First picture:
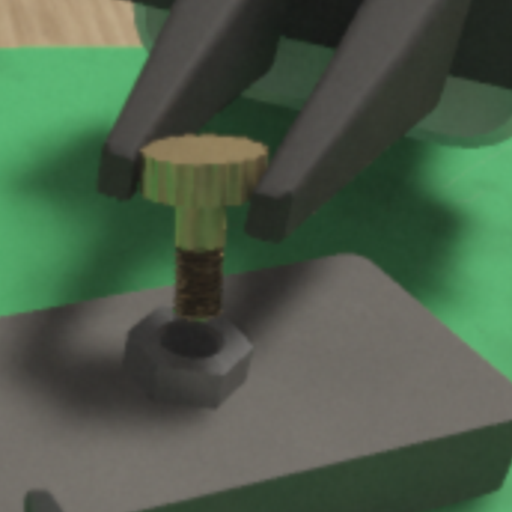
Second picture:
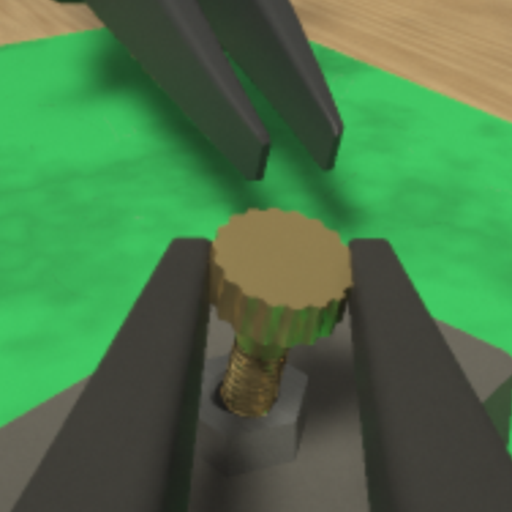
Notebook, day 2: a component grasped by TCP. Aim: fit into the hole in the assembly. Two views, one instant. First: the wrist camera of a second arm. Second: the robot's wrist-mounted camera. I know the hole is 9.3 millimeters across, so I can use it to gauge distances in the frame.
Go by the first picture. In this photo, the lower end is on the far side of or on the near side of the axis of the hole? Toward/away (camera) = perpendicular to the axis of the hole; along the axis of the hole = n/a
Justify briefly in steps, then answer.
The first picture: lower end at [197, 313], hole at [190, 338]
The second picture: lower end at [248, 396], hole at [244, 389]
Let g be the gap along the axis, d the offset away from the first picture's camera, and s the offset to the right in the first picture
s ≈ 0.2 mm
In the first picture it looks 4.3 mm out along the axis: 0.83 g + 0.55 d = 4.3
In the second picture it looks -0.9 mm out along the axis: 0.78 g - 0.61 d - 0.1 s = -0.9
Solving: g = 2.3 mm, d = 4.4 mm
=> far side

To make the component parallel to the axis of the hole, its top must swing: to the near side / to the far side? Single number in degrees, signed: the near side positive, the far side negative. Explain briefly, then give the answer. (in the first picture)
If it were straight, the component would be seen about 58° from end-on
It's seen about 70° from end-on
Its top leans 70 - 58 = 12° to the far side, so its lower end points to the near side
=> +12

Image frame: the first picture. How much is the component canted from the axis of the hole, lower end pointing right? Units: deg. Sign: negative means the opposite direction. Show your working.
Lower end at [197, 313]
20 mm back along its center line: [201, 190]
If it were straight, that would be at [219, 202]
The difference has a component of 20.5 px left
At about 6.61 px/mm, that's 20.5 / 6.61 = 3.1 mm
Its top leans asin(3.1 / 20) = 9° that way, so its lower end points right
=> +9

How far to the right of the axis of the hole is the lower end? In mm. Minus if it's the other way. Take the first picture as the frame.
+0.2
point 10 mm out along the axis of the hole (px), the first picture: [201, 285]
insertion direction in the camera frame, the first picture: [-0.06, 0.78, 0.63]
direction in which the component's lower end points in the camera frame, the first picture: [0.04, 0.90, 0.43]
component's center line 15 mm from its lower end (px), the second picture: [268, 319]
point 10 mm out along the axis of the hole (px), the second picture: [244, 331]
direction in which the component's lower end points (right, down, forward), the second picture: [-0.20, 0.87, 0.45]
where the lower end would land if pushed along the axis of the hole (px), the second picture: [248, 409]
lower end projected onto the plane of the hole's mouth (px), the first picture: [194, 324]

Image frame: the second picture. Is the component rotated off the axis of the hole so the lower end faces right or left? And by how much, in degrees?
11 degrees left

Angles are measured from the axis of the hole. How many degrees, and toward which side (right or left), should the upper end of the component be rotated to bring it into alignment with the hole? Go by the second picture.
11° to the left
